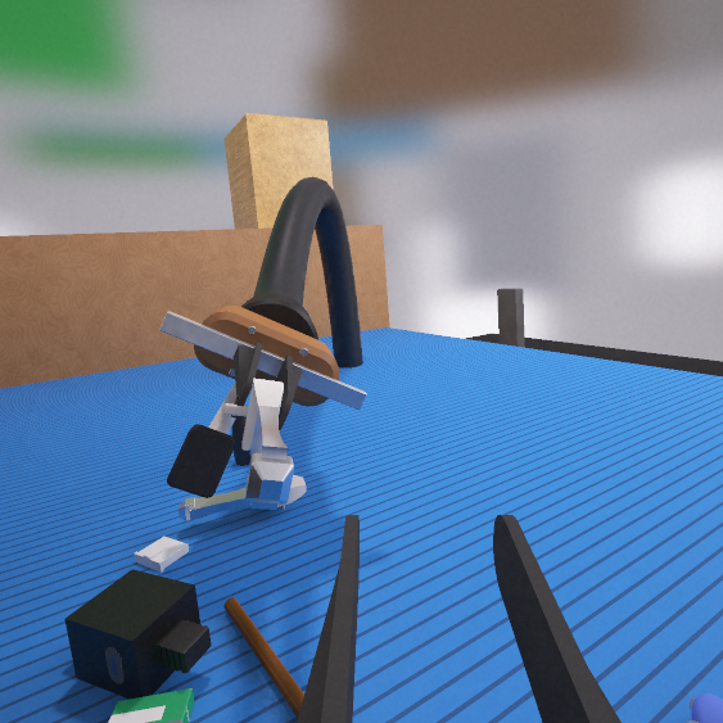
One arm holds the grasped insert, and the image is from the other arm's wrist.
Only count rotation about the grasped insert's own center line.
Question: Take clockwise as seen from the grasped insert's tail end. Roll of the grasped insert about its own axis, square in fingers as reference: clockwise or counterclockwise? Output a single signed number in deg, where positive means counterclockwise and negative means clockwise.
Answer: -13.5
